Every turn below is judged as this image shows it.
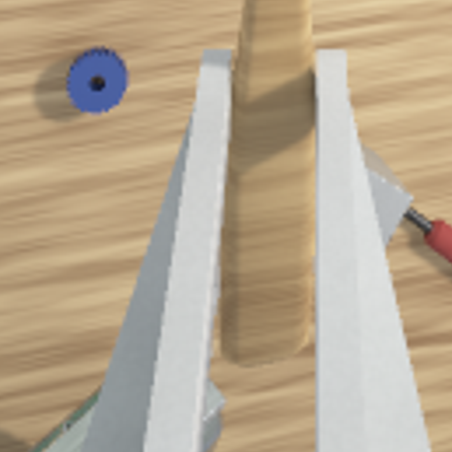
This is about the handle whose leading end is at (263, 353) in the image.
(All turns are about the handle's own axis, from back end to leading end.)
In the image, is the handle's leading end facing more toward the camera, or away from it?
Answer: away
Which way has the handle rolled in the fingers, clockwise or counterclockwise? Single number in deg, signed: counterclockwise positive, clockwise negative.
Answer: 10
